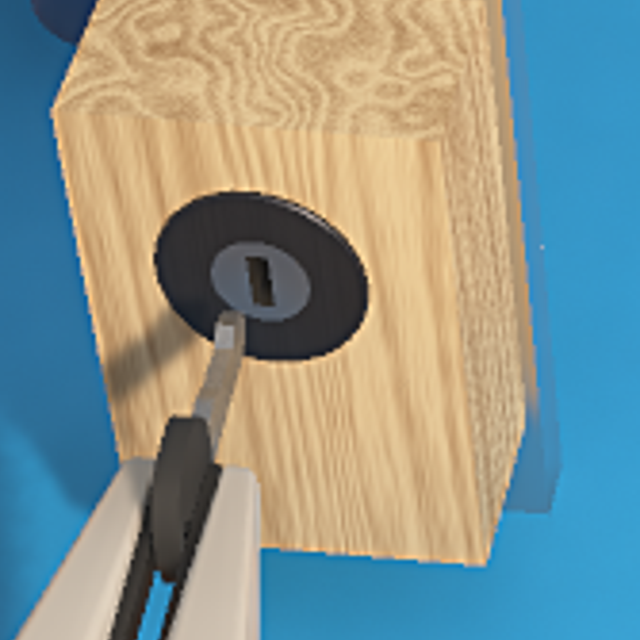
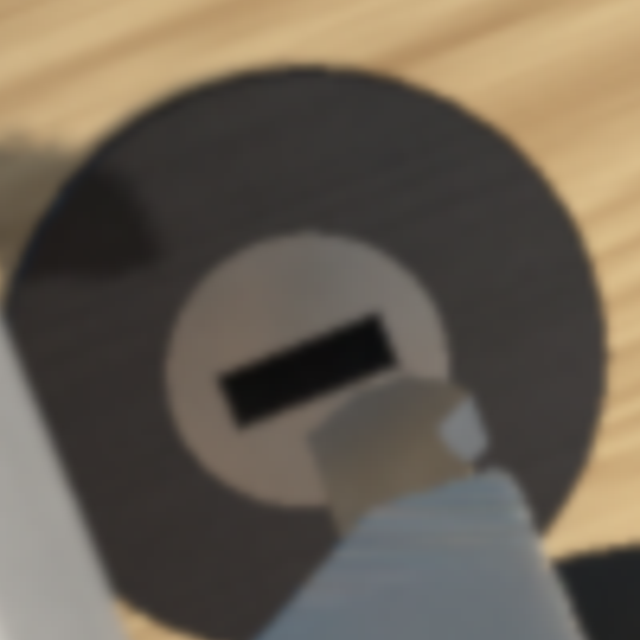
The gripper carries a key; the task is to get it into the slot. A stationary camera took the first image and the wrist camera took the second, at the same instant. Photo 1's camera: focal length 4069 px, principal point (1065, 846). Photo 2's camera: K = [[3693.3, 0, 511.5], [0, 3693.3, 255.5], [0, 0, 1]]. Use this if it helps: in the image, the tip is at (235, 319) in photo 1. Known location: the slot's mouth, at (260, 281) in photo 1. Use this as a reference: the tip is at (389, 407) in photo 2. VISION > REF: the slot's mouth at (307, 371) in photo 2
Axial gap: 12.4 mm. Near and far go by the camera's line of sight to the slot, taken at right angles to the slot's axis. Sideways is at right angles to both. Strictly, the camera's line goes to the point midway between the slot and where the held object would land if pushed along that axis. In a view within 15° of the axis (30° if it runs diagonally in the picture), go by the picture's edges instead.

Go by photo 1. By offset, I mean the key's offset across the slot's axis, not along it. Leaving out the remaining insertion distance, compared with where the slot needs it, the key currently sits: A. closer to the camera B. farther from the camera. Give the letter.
A
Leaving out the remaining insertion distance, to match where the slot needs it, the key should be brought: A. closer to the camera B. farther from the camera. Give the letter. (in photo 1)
B
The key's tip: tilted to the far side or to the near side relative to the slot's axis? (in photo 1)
Far side
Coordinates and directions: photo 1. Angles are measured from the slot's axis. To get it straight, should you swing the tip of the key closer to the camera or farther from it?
closer
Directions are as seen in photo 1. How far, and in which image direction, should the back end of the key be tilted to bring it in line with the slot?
3° to the left
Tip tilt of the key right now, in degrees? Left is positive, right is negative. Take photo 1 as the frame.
+3°
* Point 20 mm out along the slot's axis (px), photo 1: (228, 371)
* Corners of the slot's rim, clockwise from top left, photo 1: (245, 256), (267, 257), (275, 306), (253, 304)
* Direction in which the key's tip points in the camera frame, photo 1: [0.04, -0.73, 0.69]
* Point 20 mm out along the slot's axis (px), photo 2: (344, 487)
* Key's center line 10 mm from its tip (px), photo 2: (419, 478)
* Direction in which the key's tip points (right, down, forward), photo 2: [-0.17, -0.28, 0.94]
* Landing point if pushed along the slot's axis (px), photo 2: (363, 340)
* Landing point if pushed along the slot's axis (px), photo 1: (255, 263)
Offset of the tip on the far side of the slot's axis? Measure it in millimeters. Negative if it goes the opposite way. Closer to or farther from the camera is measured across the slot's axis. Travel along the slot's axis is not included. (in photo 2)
-0.6
